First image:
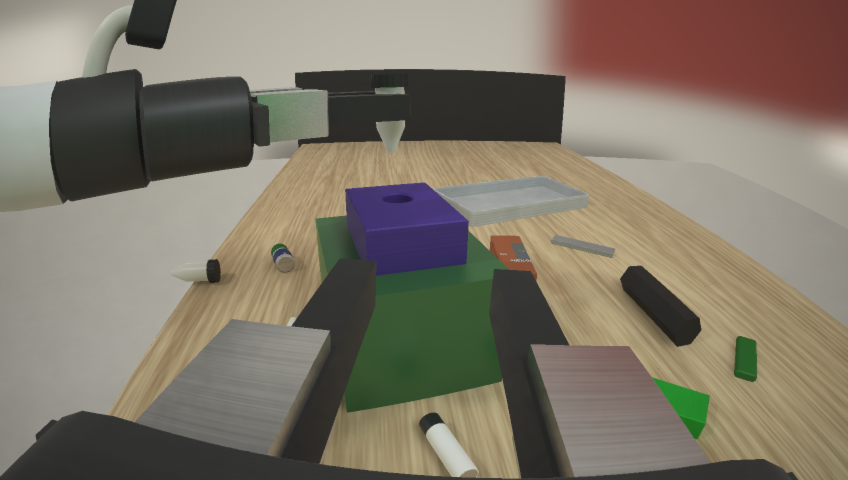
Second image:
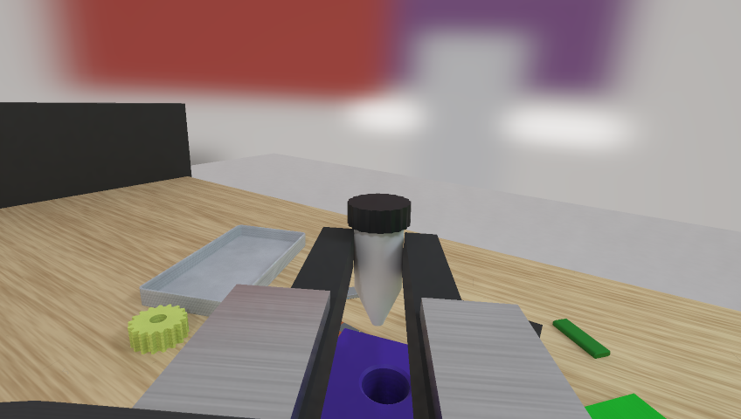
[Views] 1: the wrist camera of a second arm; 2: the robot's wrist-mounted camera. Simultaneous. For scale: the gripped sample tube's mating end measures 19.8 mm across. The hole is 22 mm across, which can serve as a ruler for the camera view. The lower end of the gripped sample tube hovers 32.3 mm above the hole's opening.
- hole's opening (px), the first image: (397, 197)
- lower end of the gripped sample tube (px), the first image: (391, 151)
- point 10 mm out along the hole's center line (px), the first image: (397, 184)
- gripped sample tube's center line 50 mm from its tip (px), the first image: (389, 80)
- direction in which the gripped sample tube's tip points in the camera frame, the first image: [0.01, 0.93, 0.36]
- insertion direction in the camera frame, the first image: [-0.01, 0.92, 0.39]
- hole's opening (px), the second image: (385, 382)
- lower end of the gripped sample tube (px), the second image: (377, 322)
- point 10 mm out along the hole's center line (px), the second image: (387, 364)
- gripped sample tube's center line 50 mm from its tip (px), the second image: (379, 211)
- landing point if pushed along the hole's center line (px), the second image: (373, 384)
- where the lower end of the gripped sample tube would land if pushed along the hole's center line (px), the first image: (391, 195)

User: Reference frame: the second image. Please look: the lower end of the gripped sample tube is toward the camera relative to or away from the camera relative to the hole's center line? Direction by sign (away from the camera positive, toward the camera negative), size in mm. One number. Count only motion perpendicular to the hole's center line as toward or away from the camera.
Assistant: -1.6

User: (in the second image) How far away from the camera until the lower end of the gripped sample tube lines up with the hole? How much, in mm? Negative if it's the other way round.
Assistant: 1.6

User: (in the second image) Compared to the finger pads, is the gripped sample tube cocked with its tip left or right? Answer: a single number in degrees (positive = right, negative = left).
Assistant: 3

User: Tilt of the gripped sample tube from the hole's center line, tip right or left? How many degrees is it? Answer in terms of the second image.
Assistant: right, 3°

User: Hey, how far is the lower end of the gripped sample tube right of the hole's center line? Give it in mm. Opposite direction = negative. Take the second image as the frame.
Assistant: -5.6

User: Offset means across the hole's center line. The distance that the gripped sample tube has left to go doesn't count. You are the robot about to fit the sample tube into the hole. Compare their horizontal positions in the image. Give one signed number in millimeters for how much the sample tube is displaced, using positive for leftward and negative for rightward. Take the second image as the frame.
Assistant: +5.6 mm

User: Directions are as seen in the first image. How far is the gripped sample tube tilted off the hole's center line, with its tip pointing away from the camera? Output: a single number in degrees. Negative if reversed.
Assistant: -2
